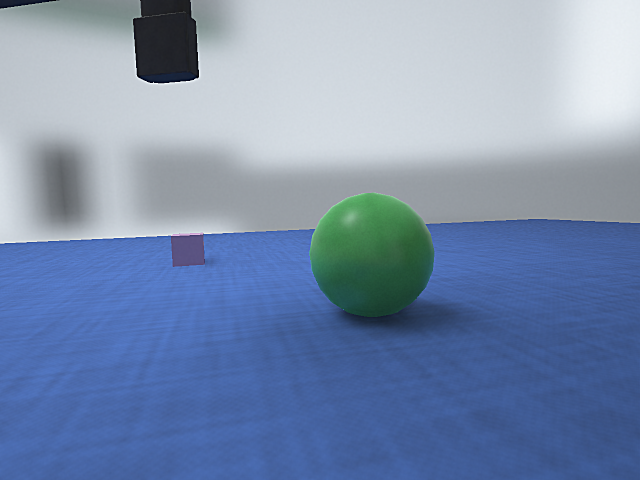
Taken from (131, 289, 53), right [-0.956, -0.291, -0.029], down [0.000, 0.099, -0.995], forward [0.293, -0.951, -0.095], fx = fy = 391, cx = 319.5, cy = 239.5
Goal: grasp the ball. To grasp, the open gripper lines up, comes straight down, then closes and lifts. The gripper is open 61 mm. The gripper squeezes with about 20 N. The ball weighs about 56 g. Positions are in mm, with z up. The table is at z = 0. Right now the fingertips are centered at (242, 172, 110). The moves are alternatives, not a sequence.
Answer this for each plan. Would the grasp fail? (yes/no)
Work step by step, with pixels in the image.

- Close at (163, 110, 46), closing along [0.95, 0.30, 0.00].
Open fingertips: (301, 217) and (433, 213)
Their height above the table: 46 mm
Way in: clear.
The fingers overlap it by 10 mm from their tips.
They meet a corner or a slope.
That's too steep for friction to hold.
Answer: yes

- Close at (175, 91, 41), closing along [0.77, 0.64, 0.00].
Open fingertips: (295, 227) and (400, 221)
Their height above the table: 41 mm
Way in: clear.
The fingers overlap it by 12 mm from their tips.
They meet a corner or a slope.
That's too steep for friction to hold.
Answer: yes
